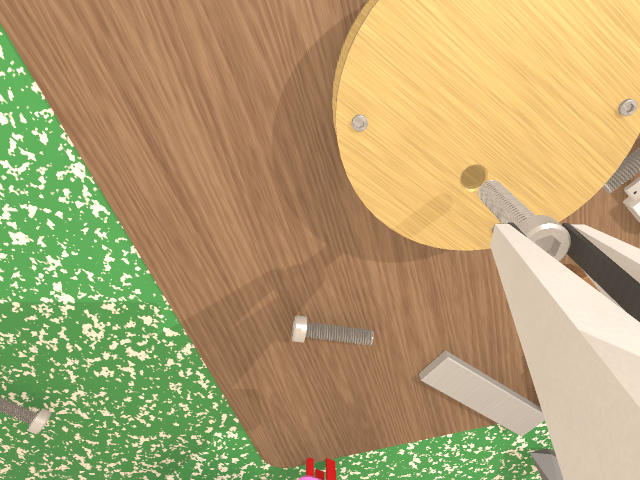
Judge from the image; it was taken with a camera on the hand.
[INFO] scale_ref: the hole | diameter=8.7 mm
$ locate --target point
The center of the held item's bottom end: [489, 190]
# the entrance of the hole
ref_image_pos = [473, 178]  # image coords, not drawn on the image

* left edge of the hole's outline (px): [461, 178]
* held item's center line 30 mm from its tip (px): [529, 231]
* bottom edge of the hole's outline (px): [471, 189]
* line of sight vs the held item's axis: 29°
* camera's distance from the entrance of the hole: 16.0 cm
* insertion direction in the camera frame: [-0.02, -0.48, 0.88]
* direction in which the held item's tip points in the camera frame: [0.00, -0.46, 0.89]

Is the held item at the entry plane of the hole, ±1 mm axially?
no
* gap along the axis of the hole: 12.7 mm
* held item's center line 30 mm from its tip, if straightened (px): [532, 234]
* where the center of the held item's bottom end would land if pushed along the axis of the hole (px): [476, 177]

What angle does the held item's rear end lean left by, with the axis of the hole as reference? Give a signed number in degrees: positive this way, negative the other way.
+1

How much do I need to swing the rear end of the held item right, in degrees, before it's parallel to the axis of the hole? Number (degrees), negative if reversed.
+1

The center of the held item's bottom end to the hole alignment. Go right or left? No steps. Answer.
left

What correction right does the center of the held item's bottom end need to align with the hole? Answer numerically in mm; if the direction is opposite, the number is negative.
-0.9

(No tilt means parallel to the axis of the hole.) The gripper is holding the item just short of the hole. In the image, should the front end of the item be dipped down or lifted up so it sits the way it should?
up

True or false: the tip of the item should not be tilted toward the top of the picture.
False
